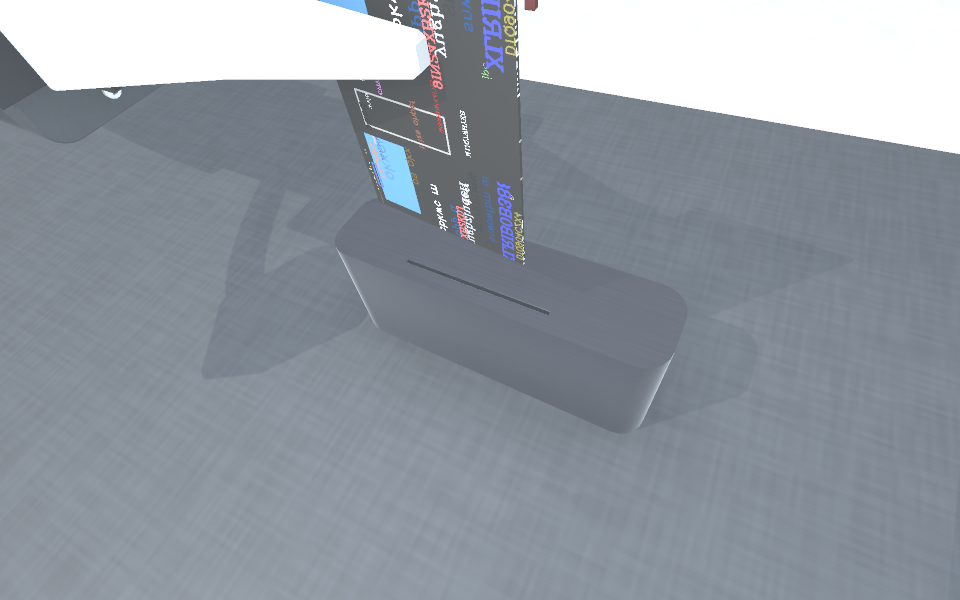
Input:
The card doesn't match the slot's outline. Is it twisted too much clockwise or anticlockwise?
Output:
clockwise

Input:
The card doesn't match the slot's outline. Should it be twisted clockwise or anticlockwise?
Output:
anticlockwise

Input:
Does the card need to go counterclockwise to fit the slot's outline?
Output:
Yes

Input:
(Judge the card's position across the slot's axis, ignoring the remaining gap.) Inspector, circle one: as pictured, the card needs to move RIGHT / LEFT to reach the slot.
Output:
Right

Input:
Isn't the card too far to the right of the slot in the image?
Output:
No

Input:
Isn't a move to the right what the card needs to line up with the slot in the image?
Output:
Yes

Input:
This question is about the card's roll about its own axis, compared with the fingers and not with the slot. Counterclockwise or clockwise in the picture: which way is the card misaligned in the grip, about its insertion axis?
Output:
clockwise

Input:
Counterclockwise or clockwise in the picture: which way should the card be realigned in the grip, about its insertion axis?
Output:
counterclockwise

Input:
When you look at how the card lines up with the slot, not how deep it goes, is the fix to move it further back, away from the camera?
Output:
No

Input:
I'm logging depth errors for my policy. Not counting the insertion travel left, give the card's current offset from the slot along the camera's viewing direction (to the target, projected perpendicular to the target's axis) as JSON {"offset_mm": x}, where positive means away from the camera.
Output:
{"offset_mm": 4.1}
